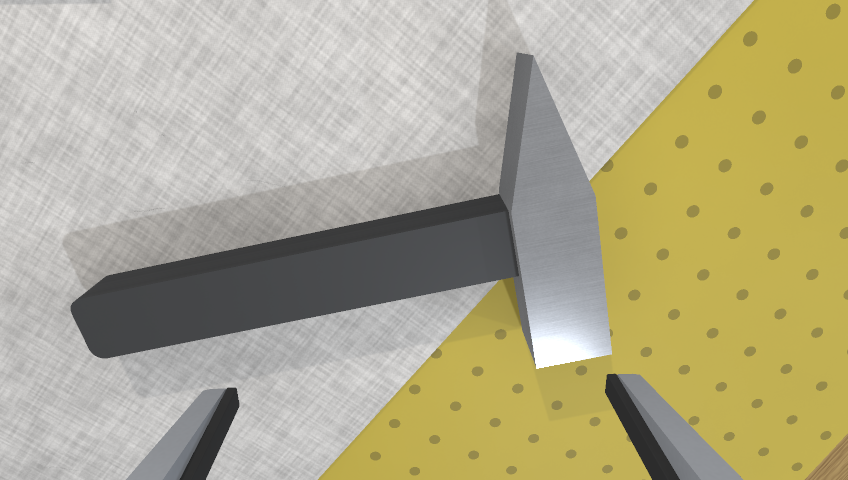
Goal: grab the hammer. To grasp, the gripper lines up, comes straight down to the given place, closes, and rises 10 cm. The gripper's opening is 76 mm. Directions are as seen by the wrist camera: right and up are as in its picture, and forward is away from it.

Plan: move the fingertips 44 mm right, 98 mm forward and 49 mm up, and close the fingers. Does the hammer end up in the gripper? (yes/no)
yes

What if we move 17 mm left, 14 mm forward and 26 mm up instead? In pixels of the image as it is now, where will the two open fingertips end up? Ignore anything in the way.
(185, 266) and (513, 255)

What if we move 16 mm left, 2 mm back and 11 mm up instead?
(159, 346) and (531, 333)

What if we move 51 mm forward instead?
(295, 347) and (549, 338)

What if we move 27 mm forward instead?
(274, 365) and (570, 355)

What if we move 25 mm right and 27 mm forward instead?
(373, 366) and (670, 355)

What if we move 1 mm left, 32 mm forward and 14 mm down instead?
(275, 414) and (562, 403)

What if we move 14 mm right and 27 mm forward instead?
(330, 366) and (626, 355)
